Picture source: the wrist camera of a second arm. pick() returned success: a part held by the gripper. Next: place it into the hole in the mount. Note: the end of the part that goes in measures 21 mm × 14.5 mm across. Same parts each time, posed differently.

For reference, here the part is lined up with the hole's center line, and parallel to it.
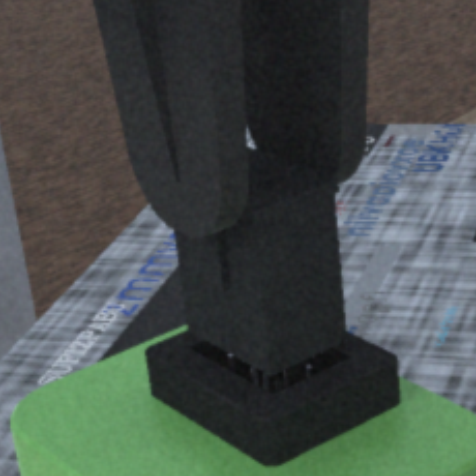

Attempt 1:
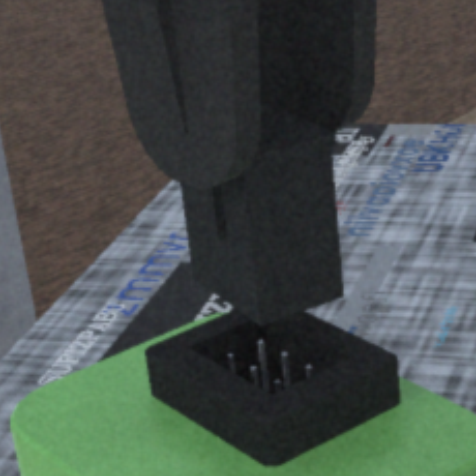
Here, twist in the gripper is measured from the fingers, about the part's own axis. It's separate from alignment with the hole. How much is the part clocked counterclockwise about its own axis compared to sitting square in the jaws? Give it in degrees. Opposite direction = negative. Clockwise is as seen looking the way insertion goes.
-13.8
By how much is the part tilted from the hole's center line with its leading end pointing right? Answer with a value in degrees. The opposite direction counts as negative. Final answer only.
-0.2
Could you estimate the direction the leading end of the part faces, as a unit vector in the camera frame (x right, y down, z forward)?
[0.09, 0.89, 0.44]

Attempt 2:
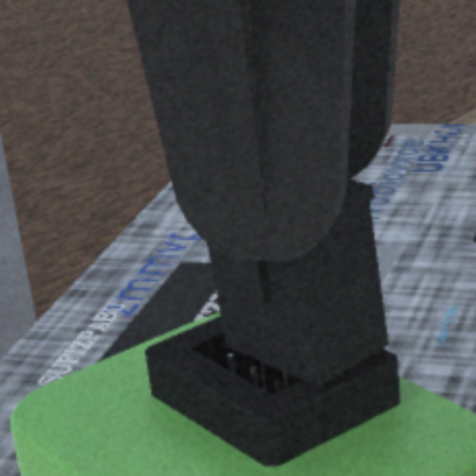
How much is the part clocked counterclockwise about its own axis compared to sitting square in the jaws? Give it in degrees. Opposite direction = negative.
-31.6
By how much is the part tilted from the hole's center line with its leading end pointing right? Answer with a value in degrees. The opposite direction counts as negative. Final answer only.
3.1
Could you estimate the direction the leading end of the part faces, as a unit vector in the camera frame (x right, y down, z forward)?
[0.15, 0.88, 0.45]

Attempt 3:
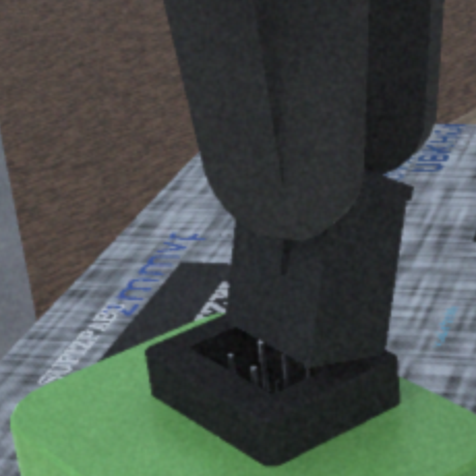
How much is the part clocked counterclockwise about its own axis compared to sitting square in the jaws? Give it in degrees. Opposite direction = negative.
-24.1
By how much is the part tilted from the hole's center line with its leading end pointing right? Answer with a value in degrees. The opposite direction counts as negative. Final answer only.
-12.1
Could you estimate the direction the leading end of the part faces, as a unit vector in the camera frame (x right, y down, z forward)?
[-0.11, 0.94, 0.32]

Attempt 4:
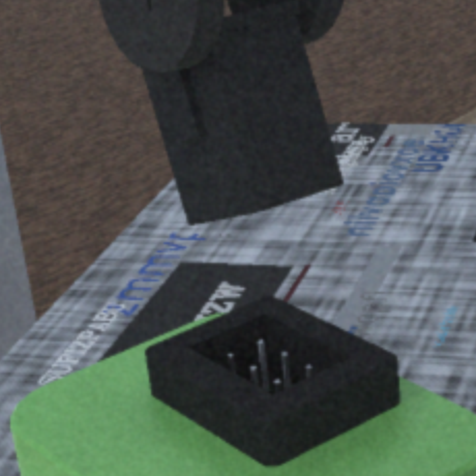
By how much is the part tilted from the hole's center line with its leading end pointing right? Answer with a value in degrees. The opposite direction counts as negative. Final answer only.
10.0
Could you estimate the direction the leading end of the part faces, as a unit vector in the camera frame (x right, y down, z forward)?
[0.28, 0.95, 0.12]

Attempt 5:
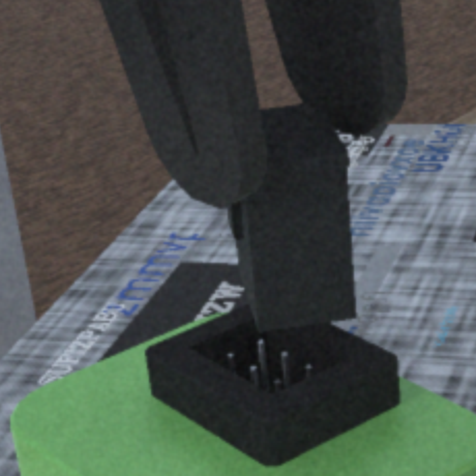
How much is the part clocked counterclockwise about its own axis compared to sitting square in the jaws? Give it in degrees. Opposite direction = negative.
-29.1
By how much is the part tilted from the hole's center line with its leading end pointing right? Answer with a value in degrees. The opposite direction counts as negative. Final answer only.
-0.8
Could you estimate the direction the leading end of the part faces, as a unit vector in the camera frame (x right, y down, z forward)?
[0.08, 0.89, 0.46]
